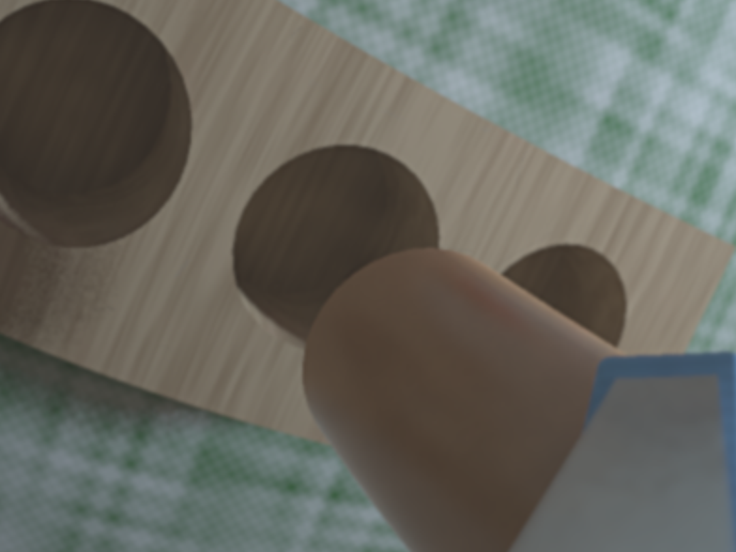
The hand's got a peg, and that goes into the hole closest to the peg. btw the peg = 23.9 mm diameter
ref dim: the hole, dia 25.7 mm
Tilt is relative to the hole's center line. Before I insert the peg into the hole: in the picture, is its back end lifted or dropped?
Lifted

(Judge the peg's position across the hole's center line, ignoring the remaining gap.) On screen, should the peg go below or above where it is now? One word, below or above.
above
